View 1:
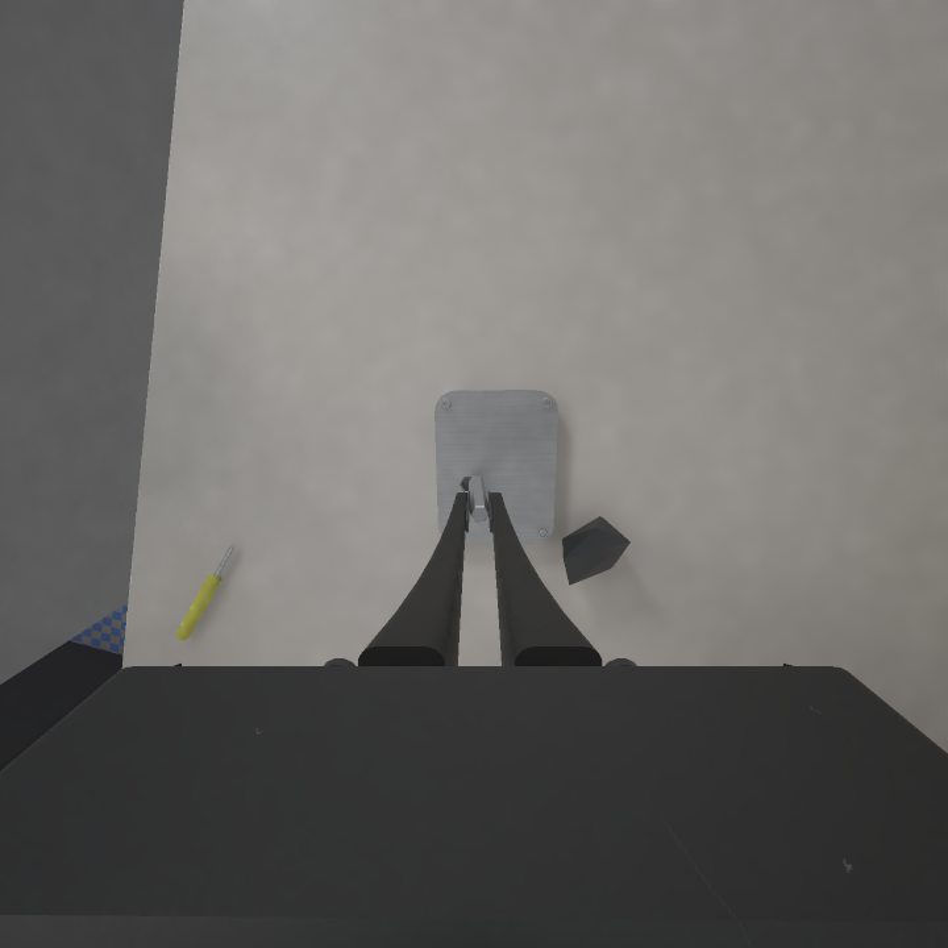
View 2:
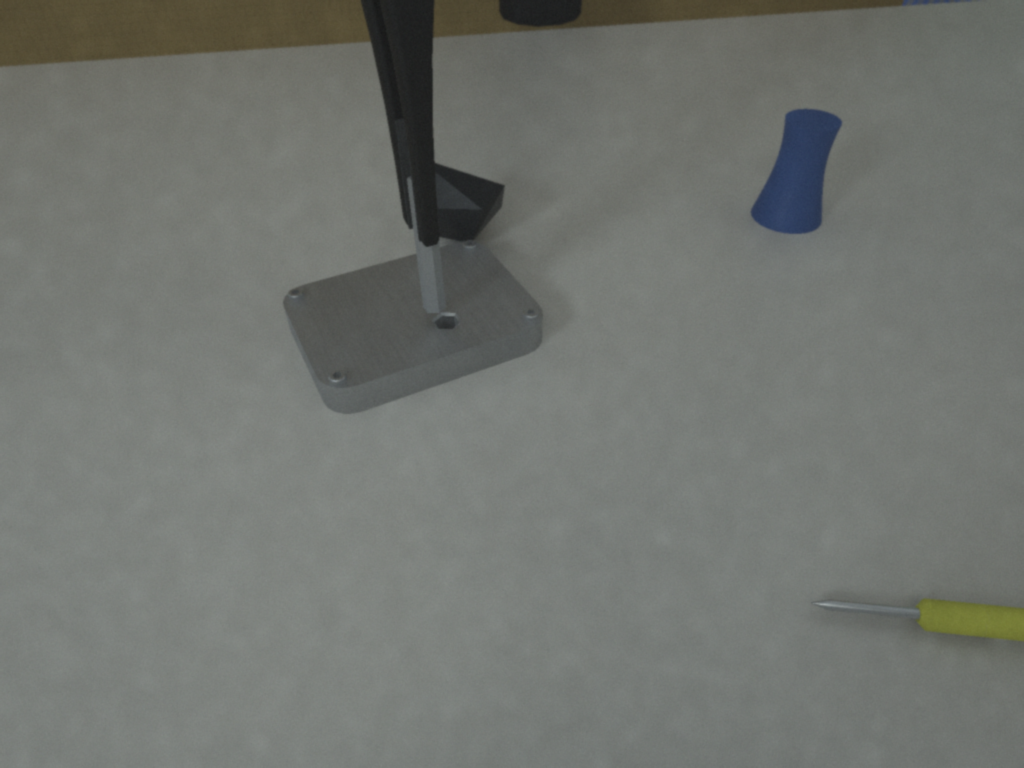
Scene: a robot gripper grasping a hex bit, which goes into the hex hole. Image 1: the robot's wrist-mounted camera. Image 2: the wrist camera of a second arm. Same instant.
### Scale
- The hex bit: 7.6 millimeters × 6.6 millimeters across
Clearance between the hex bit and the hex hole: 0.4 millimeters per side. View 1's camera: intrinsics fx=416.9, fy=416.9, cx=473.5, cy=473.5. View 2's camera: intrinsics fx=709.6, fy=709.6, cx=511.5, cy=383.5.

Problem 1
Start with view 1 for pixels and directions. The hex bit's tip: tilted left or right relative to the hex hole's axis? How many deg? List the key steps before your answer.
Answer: Tip at (476, 482)
30 mm back along its center line: (478, 501)
If it were straight, that would be at (474, 500)
The difference has a component of 4.4 px right
At about 2.37 px/mm, that's 4.4 / 2.37 = 1.9 mm
Its tail end leans asin(1.9 / 30) = 4° that way, so its tip points left
So: left, 4 deg

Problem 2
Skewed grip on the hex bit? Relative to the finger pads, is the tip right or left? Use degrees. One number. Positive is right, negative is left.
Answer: -2

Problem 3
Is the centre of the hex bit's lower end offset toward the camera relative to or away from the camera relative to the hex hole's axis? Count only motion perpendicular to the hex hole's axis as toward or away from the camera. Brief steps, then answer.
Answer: View 1: tip at (476, 482), hex hole at (469, 484)
View 2: tip at (434, 308), hex hole at (446, 320)
Let g be the gap along the axis, d the offset away from view 1's camera, and s the offset to the right in view 1
s ≈ 3.3 mm
In view 1 it looks -2.0 mm out along the axis: 0.28 g + 0.96 d - 0.03 s = -2.0
In view 2 it looks 4.4 mm out along the axis: 0.79 g + 0.12 d + 0.6 s = 4.4
Solving: g = 3.5 mm, d = -3.0 mm
So: toward
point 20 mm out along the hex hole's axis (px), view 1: (467, 496)
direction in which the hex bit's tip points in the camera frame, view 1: [-0.02, -0.26, 0.97]
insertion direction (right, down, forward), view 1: [0.04, -0.25, 0.97]
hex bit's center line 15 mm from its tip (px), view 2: (430, 268)
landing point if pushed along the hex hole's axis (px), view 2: (435, 316)
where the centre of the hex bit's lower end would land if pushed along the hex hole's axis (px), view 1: (476, 480)
